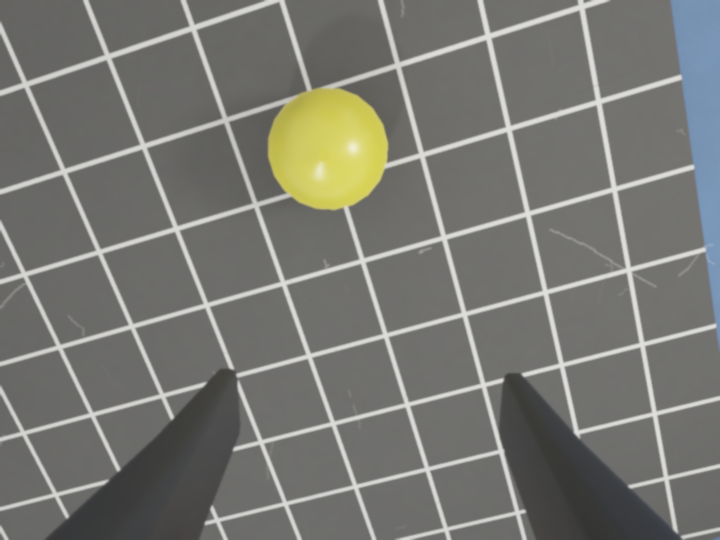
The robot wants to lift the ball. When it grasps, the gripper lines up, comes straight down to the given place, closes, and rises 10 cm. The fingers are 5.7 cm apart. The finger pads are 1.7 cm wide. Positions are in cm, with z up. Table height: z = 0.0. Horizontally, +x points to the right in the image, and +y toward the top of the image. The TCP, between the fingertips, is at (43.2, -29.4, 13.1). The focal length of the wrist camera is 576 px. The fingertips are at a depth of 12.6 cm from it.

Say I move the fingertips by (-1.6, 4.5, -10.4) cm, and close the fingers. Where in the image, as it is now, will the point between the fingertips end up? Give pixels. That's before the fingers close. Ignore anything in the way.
(329, 152)

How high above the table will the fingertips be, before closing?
2.7 cm

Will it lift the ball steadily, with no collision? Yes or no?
Yes

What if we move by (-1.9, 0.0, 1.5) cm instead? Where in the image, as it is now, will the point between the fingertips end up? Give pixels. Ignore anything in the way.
(270, 441)

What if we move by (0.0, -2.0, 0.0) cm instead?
(368, 480)
